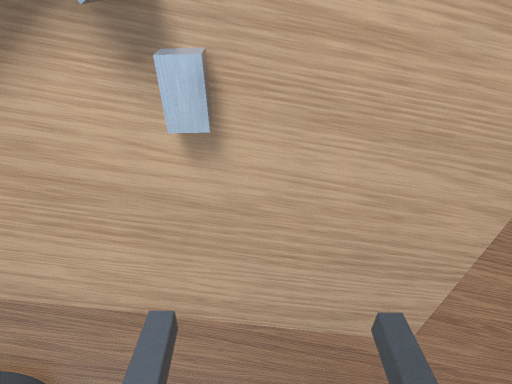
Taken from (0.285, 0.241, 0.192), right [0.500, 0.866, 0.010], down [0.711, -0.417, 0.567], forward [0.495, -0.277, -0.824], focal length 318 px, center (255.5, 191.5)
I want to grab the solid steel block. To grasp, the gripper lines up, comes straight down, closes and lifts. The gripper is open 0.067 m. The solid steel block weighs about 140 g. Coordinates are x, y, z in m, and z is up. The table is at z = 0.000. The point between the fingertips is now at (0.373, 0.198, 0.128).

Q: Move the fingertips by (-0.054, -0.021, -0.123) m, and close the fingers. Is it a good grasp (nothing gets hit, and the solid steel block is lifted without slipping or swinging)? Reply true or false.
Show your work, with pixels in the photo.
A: Open fingertips: (132, 96) and (246, 98)
Their height above the table: 0.005 m
Way in: clear.
The fingers overlap it by 0.012 m from their tips.
Width at the pads: 0.024 m
Once gripped, the pads press on it head-on.
Weight: about 140 g
Center of mass: (186, 91), 0.004 m horizontally from the middle of where it's gripped
The pads can hold that.
Answer: true
